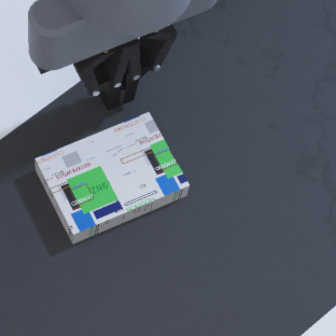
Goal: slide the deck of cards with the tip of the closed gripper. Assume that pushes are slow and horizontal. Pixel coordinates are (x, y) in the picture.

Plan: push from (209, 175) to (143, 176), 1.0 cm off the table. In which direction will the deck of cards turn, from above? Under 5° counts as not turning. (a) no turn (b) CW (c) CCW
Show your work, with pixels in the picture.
In the picture, it goes mostly left.
The center of mass is at (111, 177).
The push's line passes through the center of mass.
Pushing left, through the center of mass, slides it with almost no turn.
Answer: a
